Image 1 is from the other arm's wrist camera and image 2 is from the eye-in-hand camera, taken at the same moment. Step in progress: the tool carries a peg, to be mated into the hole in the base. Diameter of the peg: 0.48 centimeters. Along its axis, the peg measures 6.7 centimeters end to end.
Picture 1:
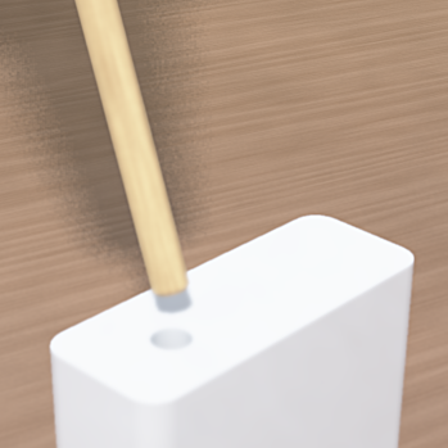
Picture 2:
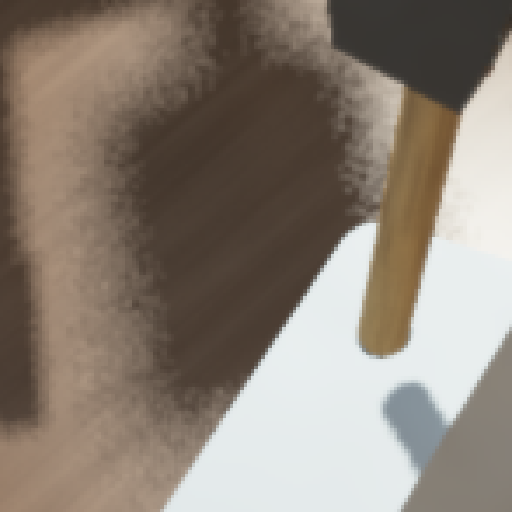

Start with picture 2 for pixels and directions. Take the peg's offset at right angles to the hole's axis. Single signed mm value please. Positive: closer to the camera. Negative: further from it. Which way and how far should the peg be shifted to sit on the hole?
-4

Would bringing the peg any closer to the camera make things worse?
Yes

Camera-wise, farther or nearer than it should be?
Nearer

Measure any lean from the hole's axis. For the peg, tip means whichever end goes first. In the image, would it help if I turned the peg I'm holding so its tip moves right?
Yes

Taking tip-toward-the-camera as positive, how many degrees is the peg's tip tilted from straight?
-17 degrees

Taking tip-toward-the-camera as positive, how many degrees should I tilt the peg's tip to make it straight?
17 degrees
